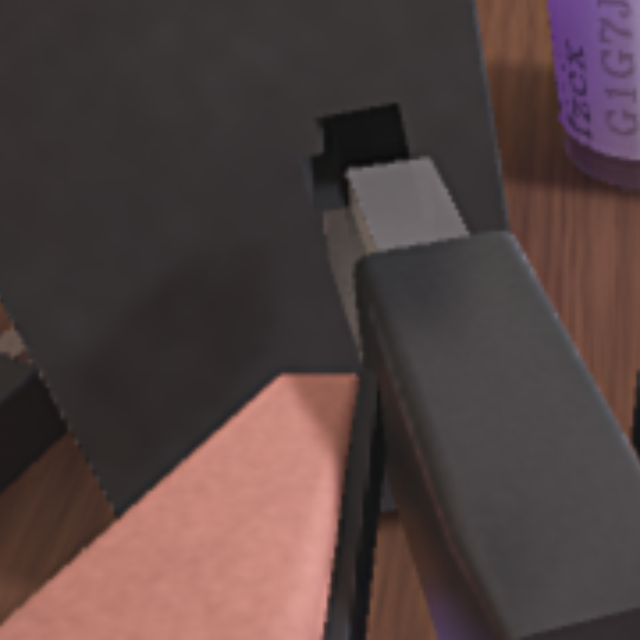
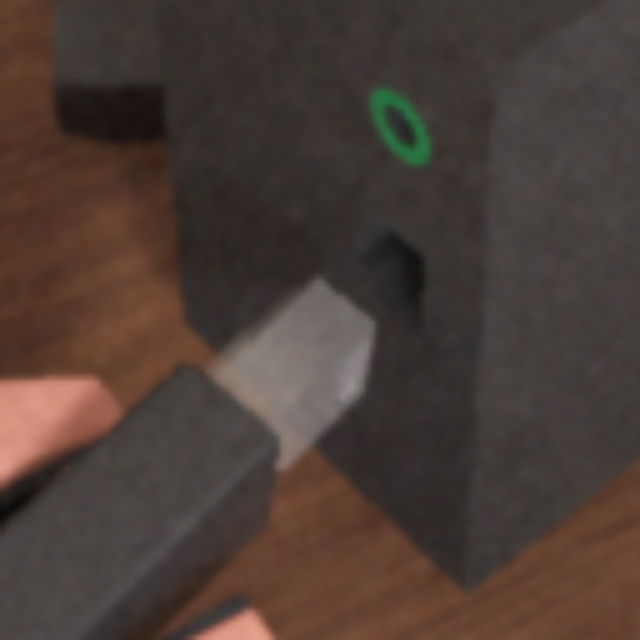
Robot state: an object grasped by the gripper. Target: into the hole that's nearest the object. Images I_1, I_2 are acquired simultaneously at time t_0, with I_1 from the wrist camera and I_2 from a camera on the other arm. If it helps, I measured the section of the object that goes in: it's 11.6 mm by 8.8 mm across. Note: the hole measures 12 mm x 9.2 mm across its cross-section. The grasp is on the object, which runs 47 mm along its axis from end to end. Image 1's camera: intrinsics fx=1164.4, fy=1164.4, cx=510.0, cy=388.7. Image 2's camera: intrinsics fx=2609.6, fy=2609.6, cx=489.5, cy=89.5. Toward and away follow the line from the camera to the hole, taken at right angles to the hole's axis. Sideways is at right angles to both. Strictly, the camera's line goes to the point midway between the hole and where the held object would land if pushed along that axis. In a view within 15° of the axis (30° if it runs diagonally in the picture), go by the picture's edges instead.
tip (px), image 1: (393, 225)
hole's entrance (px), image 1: (371, 172)
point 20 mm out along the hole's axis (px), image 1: (387, 315)
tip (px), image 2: (343, 333)
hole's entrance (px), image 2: (397, 276)
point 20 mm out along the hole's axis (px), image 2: (224, 397)
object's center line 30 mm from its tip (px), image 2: (106, 559)
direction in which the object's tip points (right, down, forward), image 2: [0.62, -0.57, 0.54]
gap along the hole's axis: 7.5 mm
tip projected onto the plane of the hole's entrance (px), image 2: (406, 289)
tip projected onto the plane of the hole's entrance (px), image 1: (387, 177)

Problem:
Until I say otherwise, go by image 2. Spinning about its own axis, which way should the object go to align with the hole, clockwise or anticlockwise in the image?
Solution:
It should go anticlockwise.

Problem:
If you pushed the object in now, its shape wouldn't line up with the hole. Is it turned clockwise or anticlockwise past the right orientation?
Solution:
It's turned clockwise past it.

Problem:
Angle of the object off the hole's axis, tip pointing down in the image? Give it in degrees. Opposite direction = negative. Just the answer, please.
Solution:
-7.5

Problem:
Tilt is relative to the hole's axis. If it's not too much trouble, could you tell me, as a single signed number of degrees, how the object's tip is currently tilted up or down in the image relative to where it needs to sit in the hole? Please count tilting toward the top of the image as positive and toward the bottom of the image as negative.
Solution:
+7.5°
